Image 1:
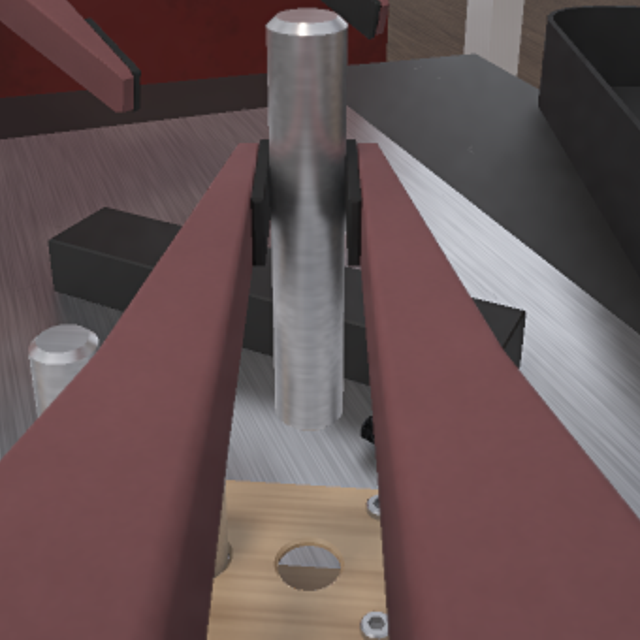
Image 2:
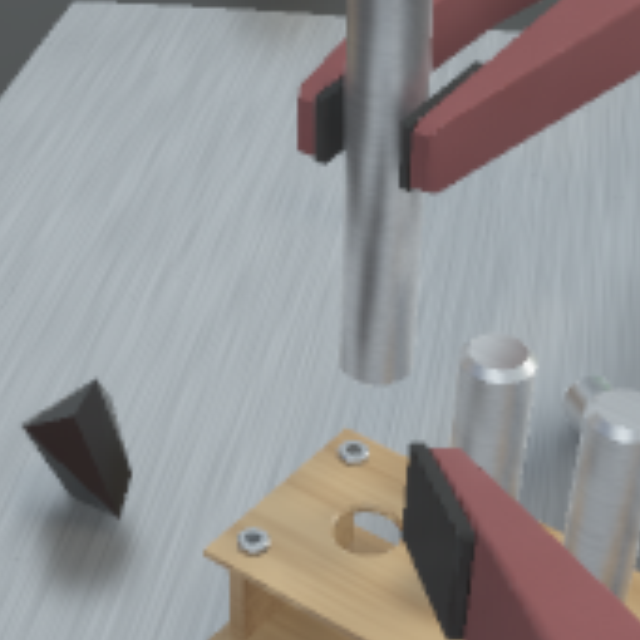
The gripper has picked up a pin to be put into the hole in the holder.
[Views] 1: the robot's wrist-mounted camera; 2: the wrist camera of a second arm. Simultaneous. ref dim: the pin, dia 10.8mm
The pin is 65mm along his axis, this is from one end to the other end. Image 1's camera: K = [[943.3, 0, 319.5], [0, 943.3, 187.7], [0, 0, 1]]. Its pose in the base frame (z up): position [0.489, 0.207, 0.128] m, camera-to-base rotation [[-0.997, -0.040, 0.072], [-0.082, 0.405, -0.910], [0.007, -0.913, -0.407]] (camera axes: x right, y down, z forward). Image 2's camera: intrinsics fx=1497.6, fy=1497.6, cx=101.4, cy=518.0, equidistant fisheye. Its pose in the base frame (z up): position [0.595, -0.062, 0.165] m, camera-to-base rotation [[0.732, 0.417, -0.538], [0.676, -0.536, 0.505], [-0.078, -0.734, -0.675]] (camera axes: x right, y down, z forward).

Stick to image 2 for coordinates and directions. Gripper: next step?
It's lined up and straight, so push it straight in.
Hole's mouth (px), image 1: [309, 563]
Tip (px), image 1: [309, 414]
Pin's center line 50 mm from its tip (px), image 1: [307, 121]
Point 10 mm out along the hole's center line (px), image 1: [309, 519]
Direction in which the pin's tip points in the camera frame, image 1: [0.00, 0.91, 0.40]
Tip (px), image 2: [376, 369]
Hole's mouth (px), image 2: [367, 529]
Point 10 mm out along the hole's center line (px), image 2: [369, 481]
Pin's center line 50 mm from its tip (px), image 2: [388, 55]
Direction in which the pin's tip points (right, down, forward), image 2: [0.07, 0.73, 0.68]
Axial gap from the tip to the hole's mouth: 0.0318 m
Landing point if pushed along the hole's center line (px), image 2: [367, 529]
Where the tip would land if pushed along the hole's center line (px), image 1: [308, 563]
